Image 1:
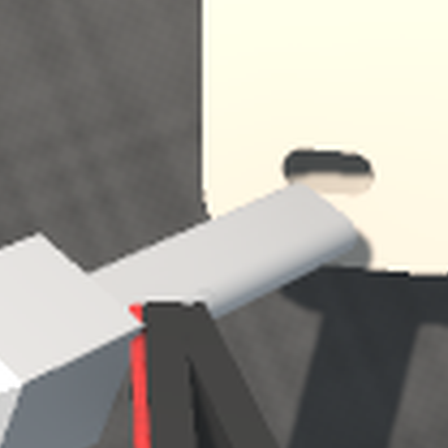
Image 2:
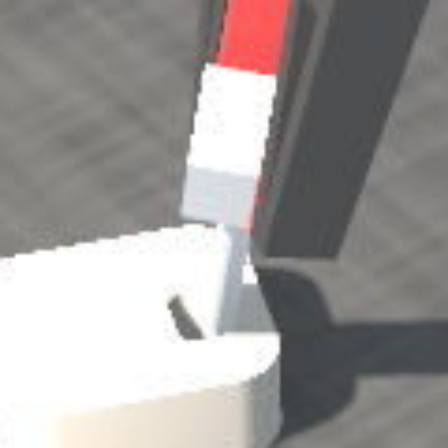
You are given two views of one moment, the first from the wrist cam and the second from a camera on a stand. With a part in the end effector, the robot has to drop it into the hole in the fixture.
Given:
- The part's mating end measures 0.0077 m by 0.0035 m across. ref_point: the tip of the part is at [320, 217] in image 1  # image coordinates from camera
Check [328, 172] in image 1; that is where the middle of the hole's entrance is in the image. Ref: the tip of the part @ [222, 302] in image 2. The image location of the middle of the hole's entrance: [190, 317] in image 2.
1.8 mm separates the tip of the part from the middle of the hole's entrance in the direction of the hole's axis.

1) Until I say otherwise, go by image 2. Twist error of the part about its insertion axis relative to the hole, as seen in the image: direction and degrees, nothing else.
clockwise 23°
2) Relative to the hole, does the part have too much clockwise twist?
Yes.
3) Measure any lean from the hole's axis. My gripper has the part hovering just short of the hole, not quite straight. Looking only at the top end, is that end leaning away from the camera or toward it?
Toward the camera.
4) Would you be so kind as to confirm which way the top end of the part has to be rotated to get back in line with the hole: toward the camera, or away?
Away
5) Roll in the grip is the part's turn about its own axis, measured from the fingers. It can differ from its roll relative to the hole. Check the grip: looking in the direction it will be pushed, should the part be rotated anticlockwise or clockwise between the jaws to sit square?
It should be rotated anticlockwise between the jaws.
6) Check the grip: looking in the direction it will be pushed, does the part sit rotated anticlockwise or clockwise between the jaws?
It sits rotated clockwise between the jaws.
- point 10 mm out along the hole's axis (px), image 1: [314, 212]
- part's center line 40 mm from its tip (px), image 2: [246, 153]
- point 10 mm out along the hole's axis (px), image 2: [187, 247]
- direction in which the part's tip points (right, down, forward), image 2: [-0.13, 0.28, 0.95]
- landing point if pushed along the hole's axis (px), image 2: [222, 314]
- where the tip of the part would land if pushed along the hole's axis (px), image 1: [322, 209]
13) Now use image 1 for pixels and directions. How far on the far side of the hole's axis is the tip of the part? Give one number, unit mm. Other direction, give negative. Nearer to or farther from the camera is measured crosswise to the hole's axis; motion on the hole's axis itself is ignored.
3.4
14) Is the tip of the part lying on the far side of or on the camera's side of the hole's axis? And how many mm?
far side, 3.4 mm
